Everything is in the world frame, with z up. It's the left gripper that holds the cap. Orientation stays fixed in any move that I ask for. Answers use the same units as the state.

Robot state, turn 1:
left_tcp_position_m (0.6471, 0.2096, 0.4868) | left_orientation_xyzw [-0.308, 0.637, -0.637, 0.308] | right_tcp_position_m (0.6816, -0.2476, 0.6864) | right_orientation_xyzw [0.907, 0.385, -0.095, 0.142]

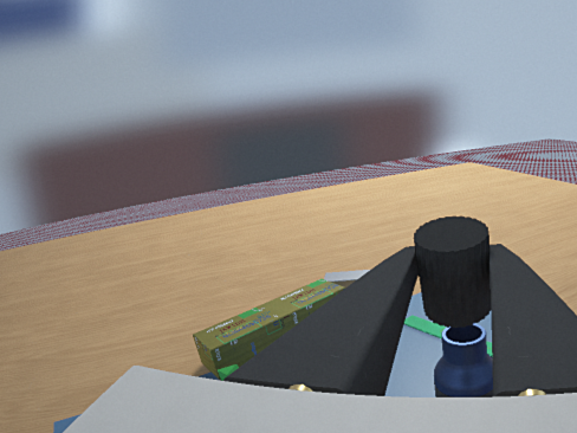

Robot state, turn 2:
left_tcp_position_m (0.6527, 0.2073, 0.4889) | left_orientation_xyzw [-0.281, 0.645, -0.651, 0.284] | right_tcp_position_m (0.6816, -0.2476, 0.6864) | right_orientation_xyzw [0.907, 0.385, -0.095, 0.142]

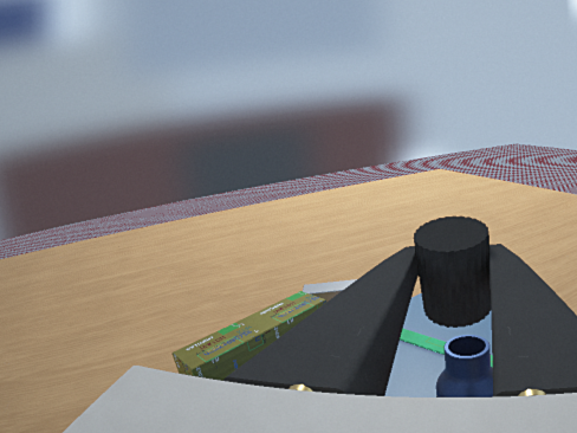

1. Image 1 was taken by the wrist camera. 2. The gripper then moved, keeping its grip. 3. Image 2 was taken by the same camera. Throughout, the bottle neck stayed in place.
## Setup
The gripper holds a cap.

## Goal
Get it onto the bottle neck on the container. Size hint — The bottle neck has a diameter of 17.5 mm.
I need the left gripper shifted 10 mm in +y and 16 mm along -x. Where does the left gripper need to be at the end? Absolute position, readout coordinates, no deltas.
(0.6367, 0.2173, 0.4889)
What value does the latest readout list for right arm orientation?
[0.907, 0.385, -0.095, 0.142]
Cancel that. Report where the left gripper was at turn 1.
(0.6471, 0.2096, 0.4868)
